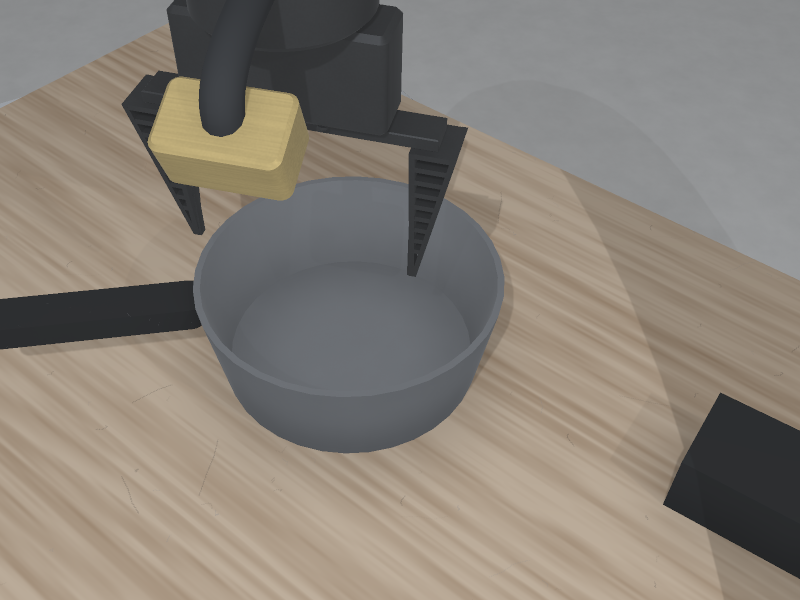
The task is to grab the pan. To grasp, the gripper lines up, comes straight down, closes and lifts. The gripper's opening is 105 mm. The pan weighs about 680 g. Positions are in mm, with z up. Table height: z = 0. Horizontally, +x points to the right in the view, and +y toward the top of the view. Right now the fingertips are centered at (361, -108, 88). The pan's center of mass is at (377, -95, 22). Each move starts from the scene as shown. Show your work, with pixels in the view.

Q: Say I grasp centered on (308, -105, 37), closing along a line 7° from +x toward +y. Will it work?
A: Open fingertips: (108, 323) and (308, 309)
Their height above the table: 37 mm
Way in: a finger hits the pan at (100, 295).
Answer: No.

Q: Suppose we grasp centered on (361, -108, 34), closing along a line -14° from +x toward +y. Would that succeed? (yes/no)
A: Open fingertips: (217, 306) and (405, 345)
Their height above the table: 34 mm
Way in: a finger hits the pan at (203, 274).
Answer: no

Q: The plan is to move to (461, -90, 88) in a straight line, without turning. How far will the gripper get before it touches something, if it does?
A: Path of the gripper's tip: (303, 252) to (504, 231)
Height above the table: 88 mm to 88 mm
Nothing is in the way.
Answer: All the way
